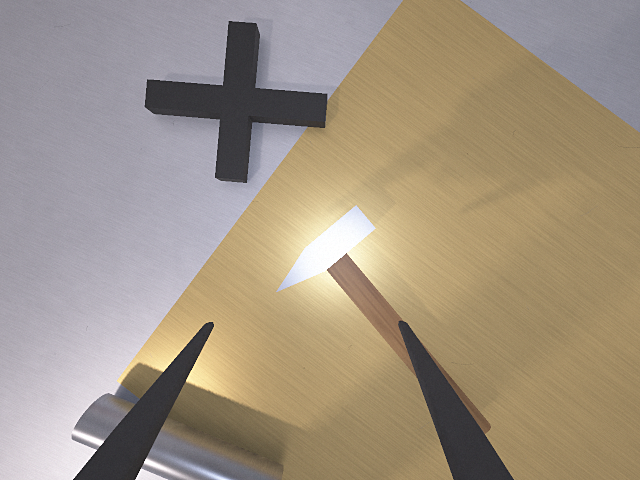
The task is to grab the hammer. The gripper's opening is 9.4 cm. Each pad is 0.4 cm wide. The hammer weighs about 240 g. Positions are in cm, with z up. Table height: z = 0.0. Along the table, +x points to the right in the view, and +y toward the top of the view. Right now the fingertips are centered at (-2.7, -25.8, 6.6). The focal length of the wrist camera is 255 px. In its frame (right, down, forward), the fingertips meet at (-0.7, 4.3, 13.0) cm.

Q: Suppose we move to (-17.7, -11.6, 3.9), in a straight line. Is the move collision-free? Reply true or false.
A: true
